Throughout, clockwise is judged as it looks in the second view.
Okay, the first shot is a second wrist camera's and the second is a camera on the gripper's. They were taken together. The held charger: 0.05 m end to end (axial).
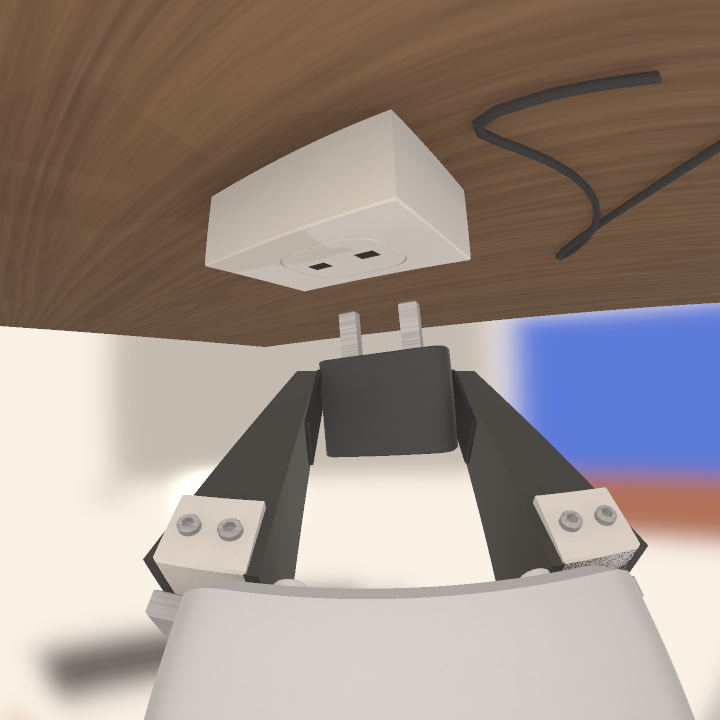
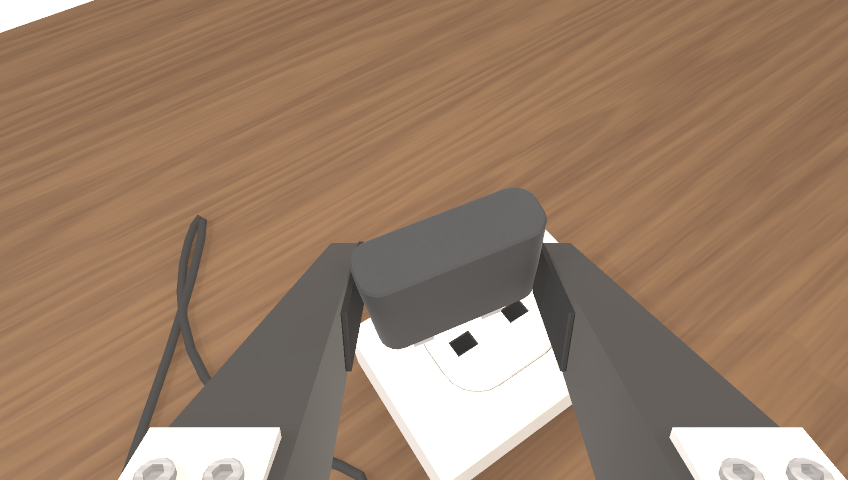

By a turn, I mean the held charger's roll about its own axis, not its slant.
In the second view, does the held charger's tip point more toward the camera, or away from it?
away
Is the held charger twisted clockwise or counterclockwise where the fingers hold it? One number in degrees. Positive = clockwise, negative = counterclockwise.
-21.8
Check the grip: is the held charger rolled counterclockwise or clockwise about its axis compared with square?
counterclockwise
